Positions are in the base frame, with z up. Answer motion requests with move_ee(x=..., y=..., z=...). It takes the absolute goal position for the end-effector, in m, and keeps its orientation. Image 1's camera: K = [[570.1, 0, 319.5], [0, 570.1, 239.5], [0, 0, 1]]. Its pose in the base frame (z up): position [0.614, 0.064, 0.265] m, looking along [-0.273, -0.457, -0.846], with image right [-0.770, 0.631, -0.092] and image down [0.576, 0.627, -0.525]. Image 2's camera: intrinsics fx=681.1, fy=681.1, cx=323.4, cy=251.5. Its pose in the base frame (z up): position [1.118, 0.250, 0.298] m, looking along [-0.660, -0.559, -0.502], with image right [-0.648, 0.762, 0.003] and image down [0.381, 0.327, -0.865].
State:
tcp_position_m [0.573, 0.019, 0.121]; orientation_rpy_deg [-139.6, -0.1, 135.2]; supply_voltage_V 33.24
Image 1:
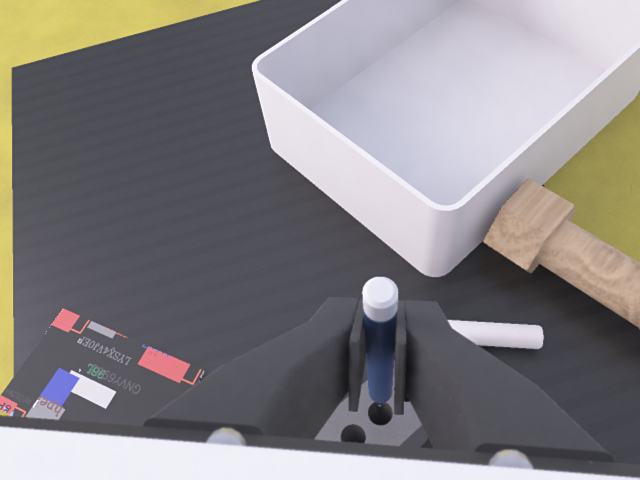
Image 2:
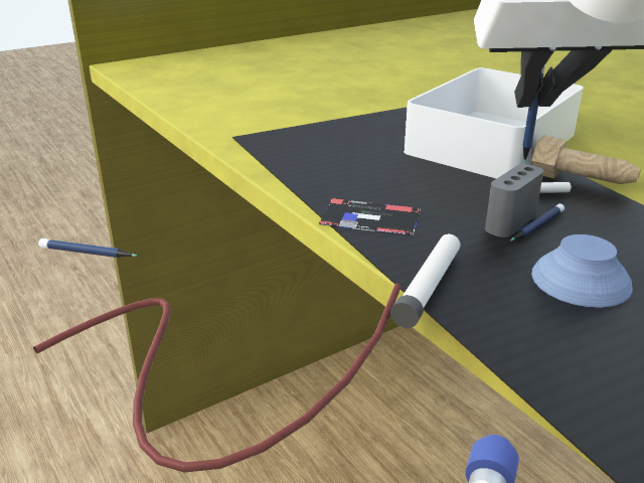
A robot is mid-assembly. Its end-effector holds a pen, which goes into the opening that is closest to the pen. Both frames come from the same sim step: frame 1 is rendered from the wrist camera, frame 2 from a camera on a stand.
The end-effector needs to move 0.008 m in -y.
move_ee(x=0.573, y=0.011, z=0.121)
